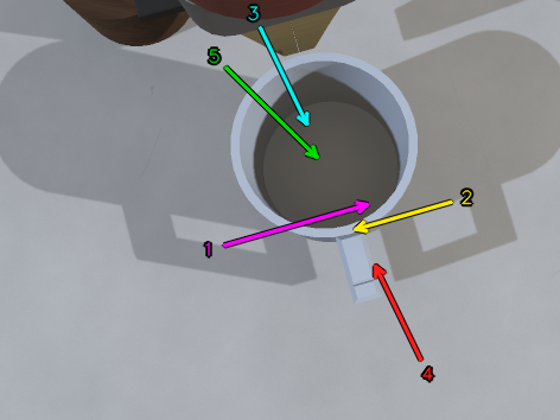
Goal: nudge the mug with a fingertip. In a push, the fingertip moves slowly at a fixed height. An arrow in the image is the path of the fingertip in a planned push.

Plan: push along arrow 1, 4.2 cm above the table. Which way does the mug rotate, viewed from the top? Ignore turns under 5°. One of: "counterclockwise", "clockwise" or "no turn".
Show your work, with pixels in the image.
The push goes from (224, 245) to (367, 204).
In the image, it goes mostly right.
The center of mass is at (332, 172).
The push's line passes below the center of mass.
Pushing right, below the center of mass, turns it counterclockwise.
Answer: counterclockwise
